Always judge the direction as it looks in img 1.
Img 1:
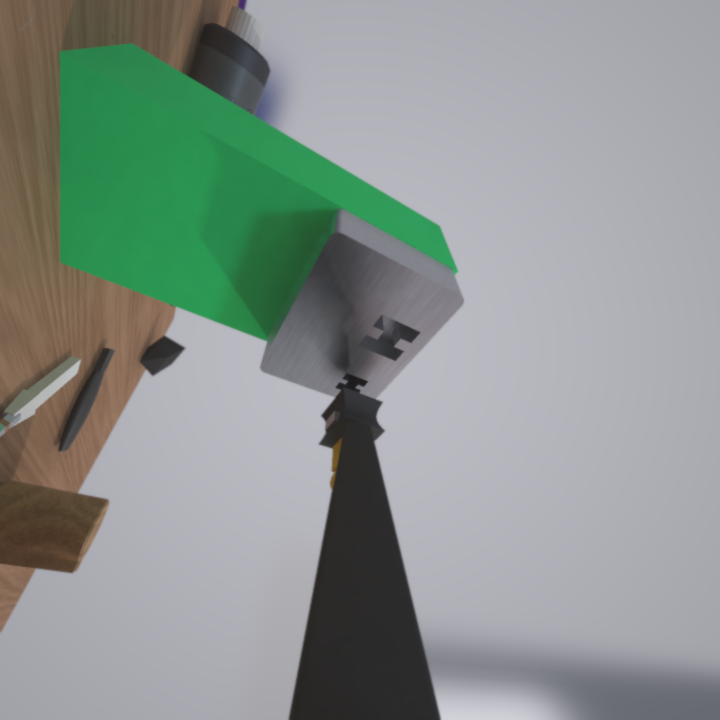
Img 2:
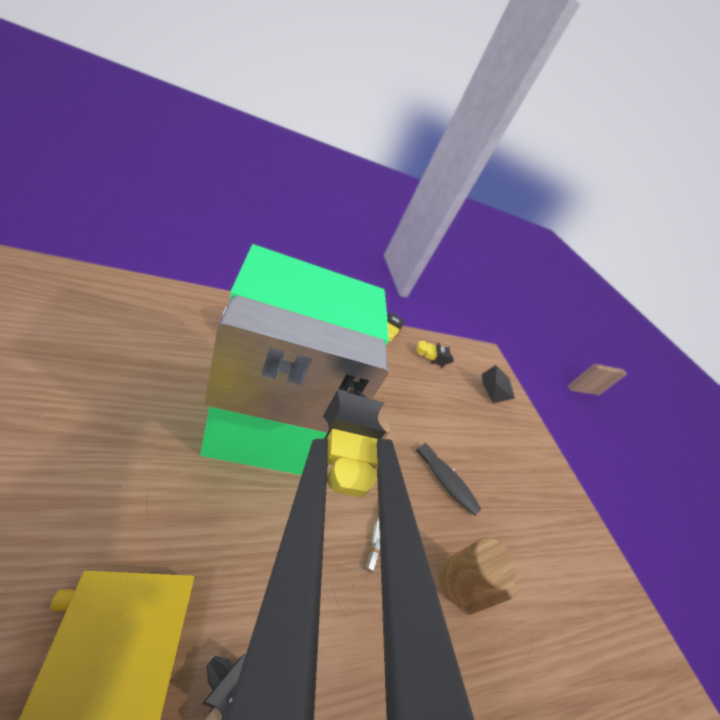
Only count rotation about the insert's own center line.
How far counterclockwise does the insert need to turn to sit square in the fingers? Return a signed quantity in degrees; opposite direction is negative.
21
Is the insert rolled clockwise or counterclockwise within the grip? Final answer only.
clockwise
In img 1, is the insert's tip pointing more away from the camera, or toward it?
away
